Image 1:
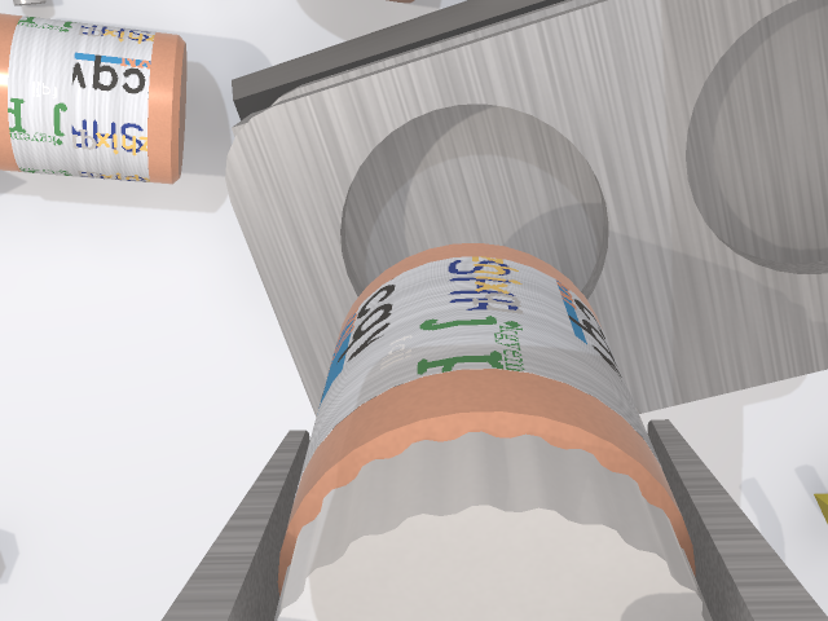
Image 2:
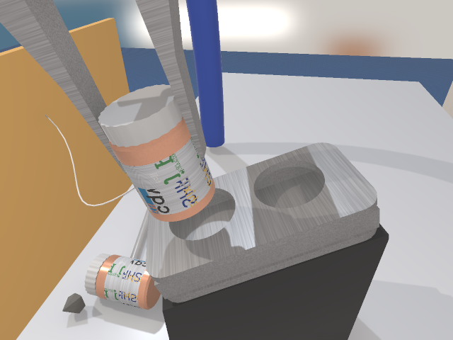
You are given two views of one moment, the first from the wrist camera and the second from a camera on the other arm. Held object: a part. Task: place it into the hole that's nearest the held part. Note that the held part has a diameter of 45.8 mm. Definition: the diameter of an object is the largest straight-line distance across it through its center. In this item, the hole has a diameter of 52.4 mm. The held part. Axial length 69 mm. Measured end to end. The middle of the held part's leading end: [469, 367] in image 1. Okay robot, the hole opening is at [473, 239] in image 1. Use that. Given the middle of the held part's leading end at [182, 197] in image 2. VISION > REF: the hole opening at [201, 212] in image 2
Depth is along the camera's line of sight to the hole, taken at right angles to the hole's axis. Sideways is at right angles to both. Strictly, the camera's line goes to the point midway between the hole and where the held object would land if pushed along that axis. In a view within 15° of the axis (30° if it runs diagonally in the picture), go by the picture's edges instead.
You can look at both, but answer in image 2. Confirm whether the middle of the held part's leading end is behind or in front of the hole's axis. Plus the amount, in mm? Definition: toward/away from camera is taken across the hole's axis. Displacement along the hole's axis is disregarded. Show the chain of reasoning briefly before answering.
Image 2: leading end at [182, 197], hole at [201, 212]
Image 1: leading end at [469, 367], hole at [473, 239]
Let g be the gap along the axis, d the offset away from image 2's camera, and s the offset to the right in image 2
s ≈ -7.2 mm
In image 2 it looks 14.3 mm out along the axis: 0.75 g + 0.66 d + 0.01 s = 14.3
In image 1 it looks 21.5 mm out along the axis: 0.3 g - 0.86 d - 0.41 s = 21.5
Solving: g = 29.2 mm, d = -11.4 mm
Answer: in front, 11.4 mm
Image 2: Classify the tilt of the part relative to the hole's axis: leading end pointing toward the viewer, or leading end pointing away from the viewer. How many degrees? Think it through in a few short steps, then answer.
Leading end at [182, 197]
50 mm back along its center line: [152, 134]
If it were straight, that would be at [150, 134]
The difference has a component of 0.8 px toward the viewer
At about 0.75 px/mm, that's 0.8 / 0.75 = 1.1 mm
Its rear end leans asin(1.1 / 50) = 1° that way, so its leading end points away from the viewer
Answer: away, 1°
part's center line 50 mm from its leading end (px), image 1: [482, 561]
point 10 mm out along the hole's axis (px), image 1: [474, 256]
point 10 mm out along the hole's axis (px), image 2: [197, 202]
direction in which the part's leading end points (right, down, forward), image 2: [0.26, 0.76, 0.60]
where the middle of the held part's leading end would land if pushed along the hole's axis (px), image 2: [197, 226]
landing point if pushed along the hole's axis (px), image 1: [468, 303]
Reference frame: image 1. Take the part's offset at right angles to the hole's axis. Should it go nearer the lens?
Yes
